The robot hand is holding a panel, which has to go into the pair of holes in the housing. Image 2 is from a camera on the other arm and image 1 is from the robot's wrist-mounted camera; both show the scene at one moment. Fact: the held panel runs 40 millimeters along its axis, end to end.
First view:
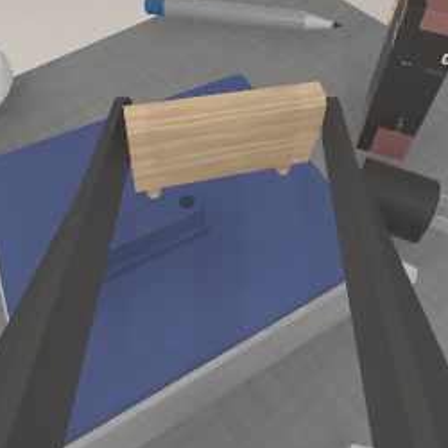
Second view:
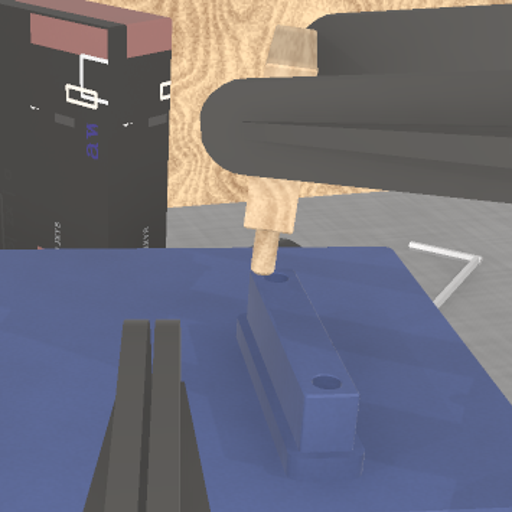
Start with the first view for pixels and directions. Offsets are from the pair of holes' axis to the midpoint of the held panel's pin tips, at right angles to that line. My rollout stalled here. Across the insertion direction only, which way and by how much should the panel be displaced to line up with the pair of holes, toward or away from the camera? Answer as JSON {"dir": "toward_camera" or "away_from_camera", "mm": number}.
{"dir": "toward_camera", "mm": 10}
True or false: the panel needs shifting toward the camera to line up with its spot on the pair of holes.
True
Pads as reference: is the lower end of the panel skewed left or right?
left
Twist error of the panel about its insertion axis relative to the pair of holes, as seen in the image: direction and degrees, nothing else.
clockwise 13°
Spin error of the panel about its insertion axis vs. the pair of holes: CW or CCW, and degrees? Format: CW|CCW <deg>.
CW 13
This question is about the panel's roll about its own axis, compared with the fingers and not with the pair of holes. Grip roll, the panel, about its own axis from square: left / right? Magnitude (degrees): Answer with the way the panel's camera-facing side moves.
right, 16°
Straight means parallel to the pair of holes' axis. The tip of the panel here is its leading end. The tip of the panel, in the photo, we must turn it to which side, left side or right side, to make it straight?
right
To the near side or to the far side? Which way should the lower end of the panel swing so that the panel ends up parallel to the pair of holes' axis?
near side
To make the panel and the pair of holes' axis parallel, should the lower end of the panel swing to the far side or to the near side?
near side
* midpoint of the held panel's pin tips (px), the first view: [220, 181]
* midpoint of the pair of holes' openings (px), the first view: [122, 229]
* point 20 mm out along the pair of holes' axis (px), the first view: [111, 195]
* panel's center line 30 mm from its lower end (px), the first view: [228, 126]
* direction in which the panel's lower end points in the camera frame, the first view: [-0.13, 0.62, 0.77]
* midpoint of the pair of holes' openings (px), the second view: [299, 324]
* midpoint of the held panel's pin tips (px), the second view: [266, 238]
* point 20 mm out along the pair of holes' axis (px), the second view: [308, 222]
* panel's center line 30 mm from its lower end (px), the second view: [287, 94]
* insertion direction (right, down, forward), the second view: [-0.05, 0.88, 0.48]
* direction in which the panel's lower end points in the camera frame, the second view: [-0.11, 0.90, 0.43]
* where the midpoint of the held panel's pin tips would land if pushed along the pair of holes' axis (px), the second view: [265, 254]
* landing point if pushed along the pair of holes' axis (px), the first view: [220, 187]
